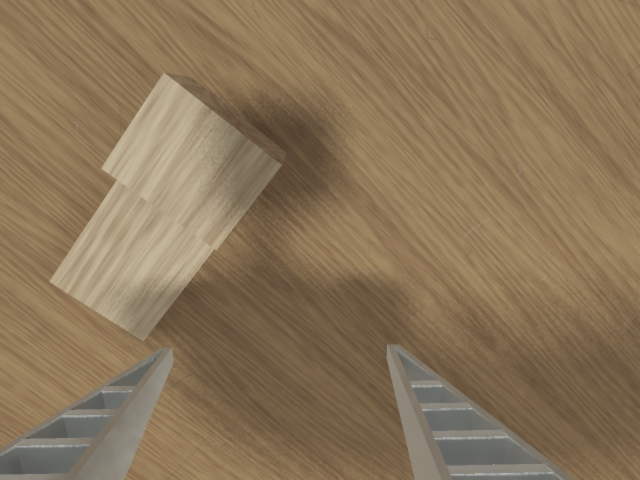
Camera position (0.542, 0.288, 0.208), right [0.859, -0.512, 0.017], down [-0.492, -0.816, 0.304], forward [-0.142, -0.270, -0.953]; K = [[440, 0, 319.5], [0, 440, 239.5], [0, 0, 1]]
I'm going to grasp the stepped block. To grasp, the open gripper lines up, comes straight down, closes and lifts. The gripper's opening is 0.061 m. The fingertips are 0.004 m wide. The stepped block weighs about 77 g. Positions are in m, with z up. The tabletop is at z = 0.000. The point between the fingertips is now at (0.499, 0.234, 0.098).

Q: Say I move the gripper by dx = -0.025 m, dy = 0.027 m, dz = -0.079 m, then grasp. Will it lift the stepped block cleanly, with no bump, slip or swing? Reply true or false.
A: false
